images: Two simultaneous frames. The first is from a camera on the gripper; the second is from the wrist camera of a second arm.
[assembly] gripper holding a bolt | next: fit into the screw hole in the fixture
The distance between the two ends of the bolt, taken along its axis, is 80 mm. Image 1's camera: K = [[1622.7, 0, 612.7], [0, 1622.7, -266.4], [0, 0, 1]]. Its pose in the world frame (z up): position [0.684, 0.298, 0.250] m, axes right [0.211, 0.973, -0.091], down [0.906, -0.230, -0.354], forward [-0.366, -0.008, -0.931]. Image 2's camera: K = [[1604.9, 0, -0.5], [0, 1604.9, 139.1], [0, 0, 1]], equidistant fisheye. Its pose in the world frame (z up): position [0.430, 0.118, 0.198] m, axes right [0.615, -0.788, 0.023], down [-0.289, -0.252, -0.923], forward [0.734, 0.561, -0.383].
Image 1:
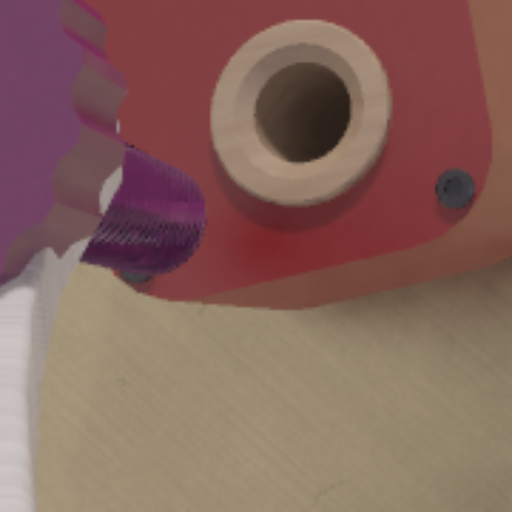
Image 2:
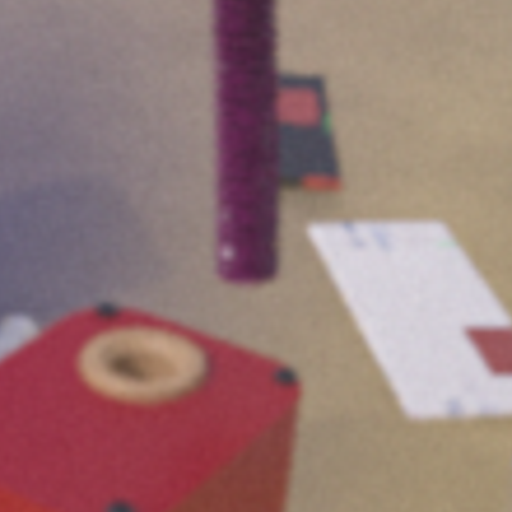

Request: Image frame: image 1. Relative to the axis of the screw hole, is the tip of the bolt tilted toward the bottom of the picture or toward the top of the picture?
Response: Down

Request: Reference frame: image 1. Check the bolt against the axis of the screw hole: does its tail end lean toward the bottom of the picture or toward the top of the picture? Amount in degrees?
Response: Up, 3 degrees

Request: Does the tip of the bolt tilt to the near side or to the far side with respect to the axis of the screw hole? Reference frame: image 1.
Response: Far side

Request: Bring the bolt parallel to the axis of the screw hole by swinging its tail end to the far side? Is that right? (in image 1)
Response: Yes

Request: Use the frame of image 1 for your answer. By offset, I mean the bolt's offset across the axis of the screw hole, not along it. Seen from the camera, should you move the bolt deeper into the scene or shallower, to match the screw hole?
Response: Shallower

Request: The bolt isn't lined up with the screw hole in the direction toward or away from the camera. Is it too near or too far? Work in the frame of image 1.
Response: Too far
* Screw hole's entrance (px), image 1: [298, 109]
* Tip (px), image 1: [154, 220]
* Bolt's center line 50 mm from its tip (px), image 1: [8, 167]
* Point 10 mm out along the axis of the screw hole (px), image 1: [274, 98]
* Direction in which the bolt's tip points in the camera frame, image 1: [-0.03, 0.37, 0.93]
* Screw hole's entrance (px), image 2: [144, 358]
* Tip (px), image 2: [248, 274]
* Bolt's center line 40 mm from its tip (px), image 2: [245, 55]
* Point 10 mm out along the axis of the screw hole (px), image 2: [147, 309]
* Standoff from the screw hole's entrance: 16.8 mm
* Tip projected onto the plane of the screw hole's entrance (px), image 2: [239, 356]
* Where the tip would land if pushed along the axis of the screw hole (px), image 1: [204, 231]

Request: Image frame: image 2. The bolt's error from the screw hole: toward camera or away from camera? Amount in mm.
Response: Away from camera, 3.6 mm.

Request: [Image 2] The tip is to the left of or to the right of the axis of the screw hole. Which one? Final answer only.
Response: Right
